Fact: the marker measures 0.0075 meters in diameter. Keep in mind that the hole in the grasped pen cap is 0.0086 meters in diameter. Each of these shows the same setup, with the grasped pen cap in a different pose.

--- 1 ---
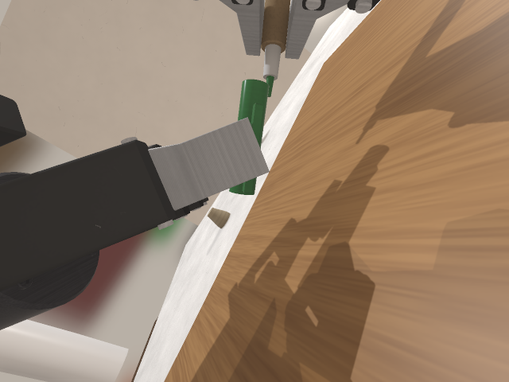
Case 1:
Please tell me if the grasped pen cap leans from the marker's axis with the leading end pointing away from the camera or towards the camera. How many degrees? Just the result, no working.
4.6° towards

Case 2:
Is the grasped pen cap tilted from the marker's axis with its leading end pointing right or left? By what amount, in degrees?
2.1° right

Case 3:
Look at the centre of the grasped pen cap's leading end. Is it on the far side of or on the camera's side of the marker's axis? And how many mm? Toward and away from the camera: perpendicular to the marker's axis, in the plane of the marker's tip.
16 mm to the camera's side

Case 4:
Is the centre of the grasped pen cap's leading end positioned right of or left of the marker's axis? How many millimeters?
6 mm left
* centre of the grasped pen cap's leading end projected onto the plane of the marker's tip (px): (256, 80)

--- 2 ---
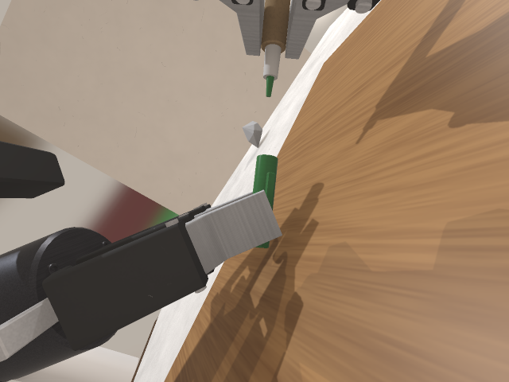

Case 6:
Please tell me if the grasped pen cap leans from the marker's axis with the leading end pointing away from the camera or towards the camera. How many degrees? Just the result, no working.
10.6° away

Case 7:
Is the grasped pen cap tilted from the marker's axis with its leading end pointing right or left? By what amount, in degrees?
0.7° right

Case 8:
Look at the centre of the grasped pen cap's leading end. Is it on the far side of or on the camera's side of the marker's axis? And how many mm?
7 mm to the far side

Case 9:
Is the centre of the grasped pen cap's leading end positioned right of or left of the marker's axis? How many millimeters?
2 mm right
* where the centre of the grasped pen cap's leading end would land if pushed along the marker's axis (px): (272, 102)

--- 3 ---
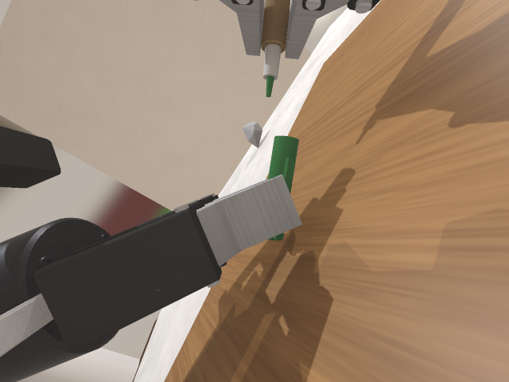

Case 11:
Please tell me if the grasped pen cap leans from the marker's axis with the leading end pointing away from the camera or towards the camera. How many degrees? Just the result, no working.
1.5° towards

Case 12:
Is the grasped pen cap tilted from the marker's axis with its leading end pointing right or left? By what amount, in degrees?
3.1° right

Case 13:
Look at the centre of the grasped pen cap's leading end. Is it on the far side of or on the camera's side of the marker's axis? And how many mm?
8 mm to the camera's side

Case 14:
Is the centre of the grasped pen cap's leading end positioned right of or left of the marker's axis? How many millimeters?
10 mm right
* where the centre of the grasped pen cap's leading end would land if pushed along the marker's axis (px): (291, 91)
